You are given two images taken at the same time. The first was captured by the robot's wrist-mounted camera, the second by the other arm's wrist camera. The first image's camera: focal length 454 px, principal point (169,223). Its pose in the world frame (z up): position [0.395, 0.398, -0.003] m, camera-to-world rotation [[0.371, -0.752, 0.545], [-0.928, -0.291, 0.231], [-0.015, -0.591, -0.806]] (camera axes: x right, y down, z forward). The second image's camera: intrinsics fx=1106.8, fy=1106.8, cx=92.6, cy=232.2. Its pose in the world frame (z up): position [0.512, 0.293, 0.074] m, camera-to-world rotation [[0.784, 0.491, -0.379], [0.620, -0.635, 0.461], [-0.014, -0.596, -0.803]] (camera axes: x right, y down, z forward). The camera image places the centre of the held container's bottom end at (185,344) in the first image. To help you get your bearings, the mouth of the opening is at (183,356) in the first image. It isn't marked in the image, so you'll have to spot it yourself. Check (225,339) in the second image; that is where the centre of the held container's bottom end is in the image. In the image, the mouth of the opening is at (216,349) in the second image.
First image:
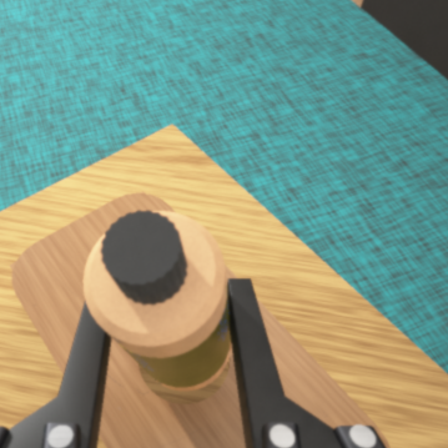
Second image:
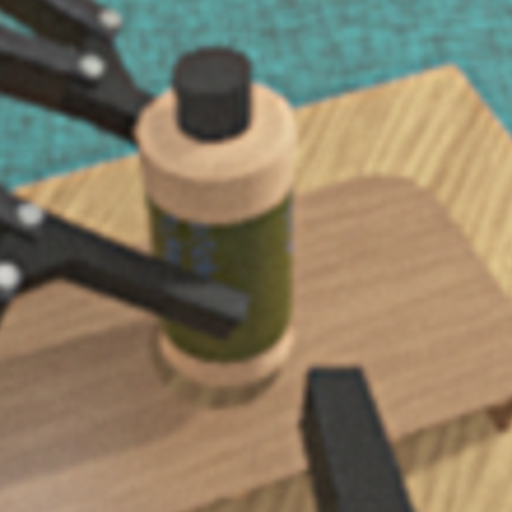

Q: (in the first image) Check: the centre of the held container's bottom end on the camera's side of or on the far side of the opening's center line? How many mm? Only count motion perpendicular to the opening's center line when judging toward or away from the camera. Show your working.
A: The first image: leading end at (185,344), opening at (183,356)
The second image: leading end at (225,339), opening at (216,349)
Let g be the gap along the axis, d the offset away from the first image's camera, and s the offset to the right in the first image
s ≈ 0.4 mm
In the first image it looks 4.0 mm out along the axis: 0.34 g + 0.94 d = 4.0
In the second image it looks 2.7 mm out along the axis: 0.52 g - 0.13 d - 0.85 s = 2.7
Solving: g = 6.3 mm, d = 2.0 mm
Answer: 2.0 mm to the far side
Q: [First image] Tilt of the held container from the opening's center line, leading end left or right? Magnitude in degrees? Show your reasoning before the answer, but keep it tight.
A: Leading end at (185,344)
50 mm back along its center line: (163,295)
If it were straight, that would be at (187,268)
The difference has a component of 23.5 px left
At about 4.09 px/mm, that's 23.5 / 4.09 = 5.7 mm
Its top leans asin(5.7 / 50) = 7° that way, so its leading end points right
Answer: 7° right
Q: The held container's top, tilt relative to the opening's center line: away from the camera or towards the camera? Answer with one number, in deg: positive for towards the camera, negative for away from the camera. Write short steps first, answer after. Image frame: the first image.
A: Leading end at (185,344)
50 mm back along its center line: (163,295)
If it were straight, that would be at (187,268)
The difference has a component of 26.8 px towards the camera
At about 3.61 px/mm, that's 26.8 / 3.61 = 7.4 mm
Its top leans asin(7.4 / 50) = 9° that way, so its leading end points away from the camera
Answer: 9
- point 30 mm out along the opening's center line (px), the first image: (184,319)
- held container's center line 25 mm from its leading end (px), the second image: (222,266)
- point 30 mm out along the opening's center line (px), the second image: (226,279)
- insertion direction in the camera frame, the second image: [0.01, 0.60, 0.80]
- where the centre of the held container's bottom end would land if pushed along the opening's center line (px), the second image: (223,353)
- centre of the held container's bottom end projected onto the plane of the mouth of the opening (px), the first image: (185,350)
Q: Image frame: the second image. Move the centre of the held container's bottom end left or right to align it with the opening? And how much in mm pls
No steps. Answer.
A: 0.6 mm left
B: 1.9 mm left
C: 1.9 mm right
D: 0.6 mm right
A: B
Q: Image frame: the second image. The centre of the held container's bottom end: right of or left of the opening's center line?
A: right
